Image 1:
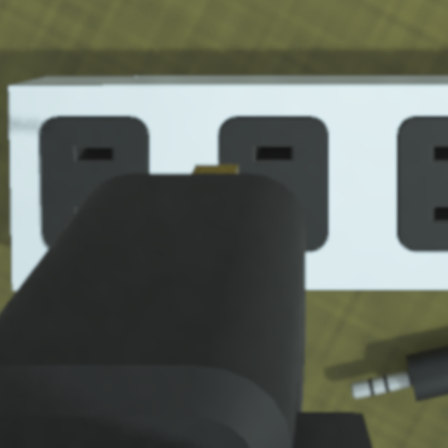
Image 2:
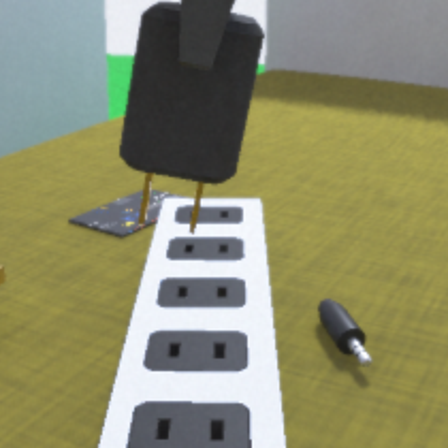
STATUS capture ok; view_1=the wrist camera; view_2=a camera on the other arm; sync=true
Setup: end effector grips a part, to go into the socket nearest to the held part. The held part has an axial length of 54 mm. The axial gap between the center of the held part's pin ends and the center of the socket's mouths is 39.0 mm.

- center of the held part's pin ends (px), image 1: (218, 207)
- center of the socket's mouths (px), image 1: (273, 184)
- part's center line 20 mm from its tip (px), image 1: (193, 284)
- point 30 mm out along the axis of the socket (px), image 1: (260, 231)
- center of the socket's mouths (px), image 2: (196, 350)
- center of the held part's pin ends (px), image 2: (167, 225)
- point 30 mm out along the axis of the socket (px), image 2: (194, 250)
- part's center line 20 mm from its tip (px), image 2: (180, 149)
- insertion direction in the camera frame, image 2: [-0.01, 0.92, 0.39]
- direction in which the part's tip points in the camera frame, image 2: [-0.20, 0.90, 0.38]
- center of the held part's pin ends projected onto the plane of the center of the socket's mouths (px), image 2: (171, 359)
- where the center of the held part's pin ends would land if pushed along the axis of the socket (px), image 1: (247, 153)

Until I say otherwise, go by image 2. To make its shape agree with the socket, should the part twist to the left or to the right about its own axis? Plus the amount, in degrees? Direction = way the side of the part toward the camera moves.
0°

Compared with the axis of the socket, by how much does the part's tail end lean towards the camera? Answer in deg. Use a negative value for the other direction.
1

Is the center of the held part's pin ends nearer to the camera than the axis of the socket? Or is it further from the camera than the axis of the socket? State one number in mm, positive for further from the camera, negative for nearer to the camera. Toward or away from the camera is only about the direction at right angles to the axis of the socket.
-4.8

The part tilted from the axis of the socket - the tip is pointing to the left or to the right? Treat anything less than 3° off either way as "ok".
left

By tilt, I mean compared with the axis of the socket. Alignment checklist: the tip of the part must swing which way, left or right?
right

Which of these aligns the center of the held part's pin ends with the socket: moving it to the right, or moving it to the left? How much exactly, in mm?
6.9 mm right

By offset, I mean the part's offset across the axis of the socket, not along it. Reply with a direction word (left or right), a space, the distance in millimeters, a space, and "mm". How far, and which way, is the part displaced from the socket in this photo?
left 6.9 mm
